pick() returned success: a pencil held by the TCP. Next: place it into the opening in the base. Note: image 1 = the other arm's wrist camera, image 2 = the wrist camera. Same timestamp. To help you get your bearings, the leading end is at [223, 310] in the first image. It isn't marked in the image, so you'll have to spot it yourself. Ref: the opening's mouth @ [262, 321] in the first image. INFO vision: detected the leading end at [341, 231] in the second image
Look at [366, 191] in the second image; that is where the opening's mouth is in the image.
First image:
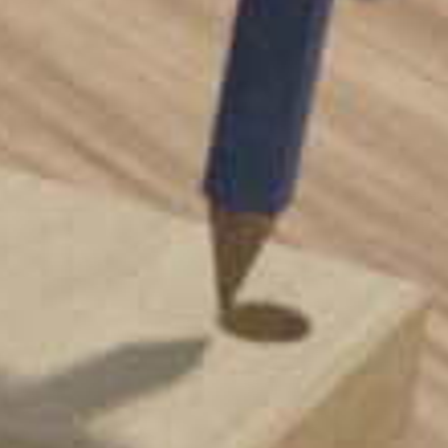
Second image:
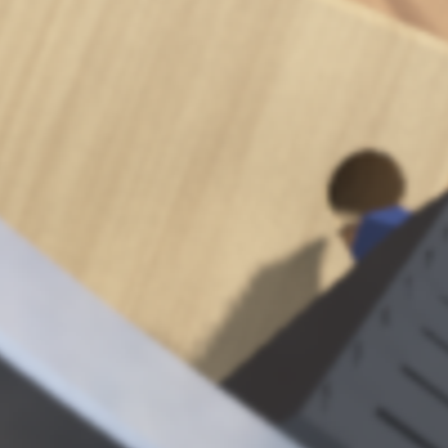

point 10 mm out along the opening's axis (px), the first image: [275, 220]
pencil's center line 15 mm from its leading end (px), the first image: [255, 151]
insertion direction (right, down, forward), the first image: [-0.07, 0.88, 0.47]
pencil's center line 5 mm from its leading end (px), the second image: [361, 238]
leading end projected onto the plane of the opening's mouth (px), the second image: [333, 226]
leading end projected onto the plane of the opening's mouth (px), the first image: [220, 333]
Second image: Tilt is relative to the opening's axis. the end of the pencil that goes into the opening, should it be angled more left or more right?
right
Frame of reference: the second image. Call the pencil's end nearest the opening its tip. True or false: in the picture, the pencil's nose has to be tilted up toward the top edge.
True
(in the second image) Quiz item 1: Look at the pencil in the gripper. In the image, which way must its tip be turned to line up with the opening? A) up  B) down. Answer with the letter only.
A
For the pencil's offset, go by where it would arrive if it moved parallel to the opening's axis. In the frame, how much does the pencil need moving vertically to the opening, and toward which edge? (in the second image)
3 mm, toward the top edge
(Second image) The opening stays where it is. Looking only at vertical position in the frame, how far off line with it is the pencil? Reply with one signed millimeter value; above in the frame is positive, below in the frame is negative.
-3 mm
